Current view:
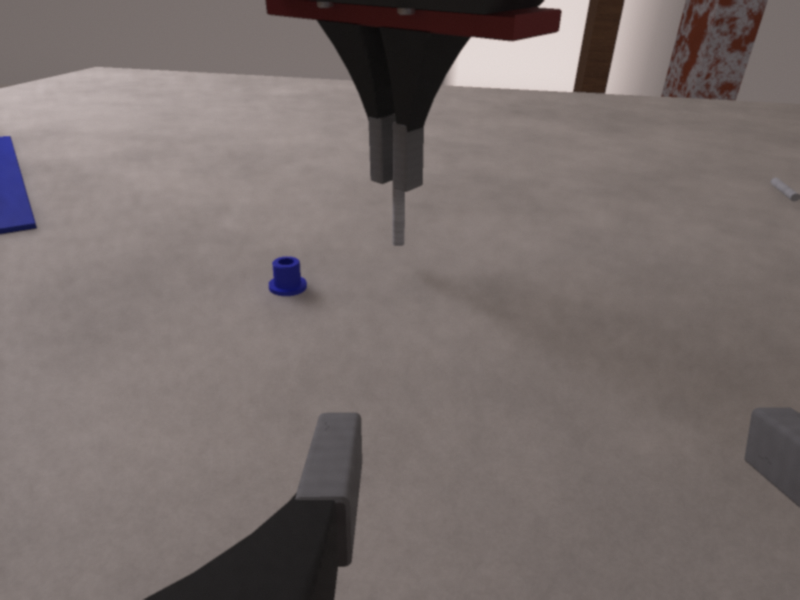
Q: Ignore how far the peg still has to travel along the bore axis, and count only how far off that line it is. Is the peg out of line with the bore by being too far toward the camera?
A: No
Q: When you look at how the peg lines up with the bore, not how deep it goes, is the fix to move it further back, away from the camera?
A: No
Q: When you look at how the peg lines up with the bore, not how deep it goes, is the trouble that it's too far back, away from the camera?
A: Yes
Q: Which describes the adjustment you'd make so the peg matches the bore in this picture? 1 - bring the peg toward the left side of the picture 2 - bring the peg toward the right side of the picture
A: 1
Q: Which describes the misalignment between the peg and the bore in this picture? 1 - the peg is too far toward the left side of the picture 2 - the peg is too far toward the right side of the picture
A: 2
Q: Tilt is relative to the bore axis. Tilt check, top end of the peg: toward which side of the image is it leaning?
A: Left
